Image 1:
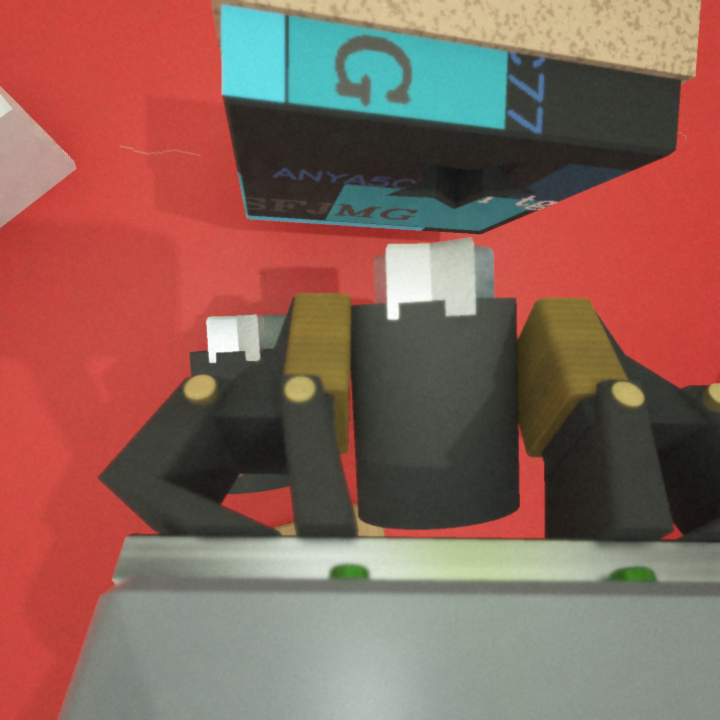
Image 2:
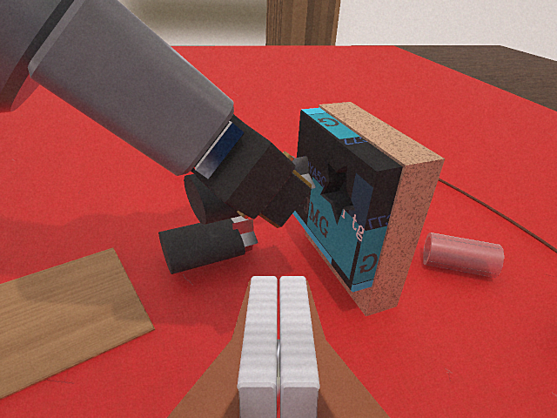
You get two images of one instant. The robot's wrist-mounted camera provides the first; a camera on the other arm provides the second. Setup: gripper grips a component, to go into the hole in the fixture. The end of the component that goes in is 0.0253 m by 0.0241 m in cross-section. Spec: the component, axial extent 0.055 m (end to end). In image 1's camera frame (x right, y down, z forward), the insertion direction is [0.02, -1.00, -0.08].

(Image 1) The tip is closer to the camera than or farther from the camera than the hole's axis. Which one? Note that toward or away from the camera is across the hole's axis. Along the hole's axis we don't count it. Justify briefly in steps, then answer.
Image 1: tip at [430, 249], hole at [463, 186]
Image 2: tip at [302, 177], hole at [336, 191]
Let g be the gap along the axis, d the offset away from image 1's camera, and s the offset to the right in image 1
s ≈ -6.2 mm
In image 1 it looks 11.5 mm out along the axis: 0.96 g + 0.29 d + 0.01 s = 11.5
In image 2 it looks -9.8 mm across the axis (down is positive): 0.98 d + 0.21 s = -9.8
Solving: g = 14.7 mm, d = -8.7 mm
Final answer: closer

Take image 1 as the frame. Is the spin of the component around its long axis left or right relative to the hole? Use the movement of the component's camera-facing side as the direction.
left

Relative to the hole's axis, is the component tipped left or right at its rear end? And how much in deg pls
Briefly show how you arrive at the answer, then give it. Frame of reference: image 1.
Tip at [430, 249]
50 mm back along its center line: [438, 486]
If it were straight, that would be at [423, 488]
The difference has a component of 15.0 px right
At about 4.76 px/mm, that's 15.0 / 4.76 = 3.2 mm
Its rear end leans asin(3.2 / 50) = 4° that way, so its tip points left
Final answer: 4° right

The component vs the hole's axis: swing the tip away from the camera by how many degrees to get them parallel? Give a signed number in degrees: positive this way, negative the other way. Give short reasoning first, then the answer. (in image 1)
If it were straight, the component would be seen about 80° from end-on
It's seen about 82° from end-on
Its rear end leans 82 - 80 = 2° farther from the camera, so its tip points closer to the camera
Final answer: 2

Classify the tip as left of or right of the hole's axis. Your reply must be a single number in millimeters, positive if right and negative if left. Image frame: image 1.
-6.2

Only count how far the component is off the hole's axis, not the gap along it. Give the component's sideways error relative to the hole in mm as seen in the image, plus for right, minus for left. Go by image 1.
-6.2 mm

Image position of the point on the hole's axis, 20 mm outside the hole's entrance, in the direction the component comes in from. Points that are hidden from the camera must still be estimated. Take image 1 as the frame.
[459, 279]

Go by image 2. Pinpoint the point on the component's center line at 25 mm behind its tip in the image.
[256, 186]

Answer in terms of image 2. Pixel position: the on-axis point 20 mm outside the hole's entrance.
[299, 197]

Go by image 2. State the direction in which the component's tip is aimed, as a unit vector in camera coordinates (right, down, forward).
[0.90, -0.21, 0.39]

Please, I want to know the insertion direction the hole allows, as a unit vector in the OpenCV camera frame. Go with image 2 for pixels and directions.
[0.92, -0.17, 0.34]

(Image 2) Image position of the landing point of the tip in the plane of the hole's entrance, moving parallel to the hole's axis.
[328, 172]

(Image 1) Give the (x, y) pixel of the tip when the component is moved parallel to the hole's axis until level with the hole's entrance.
[433, 174]
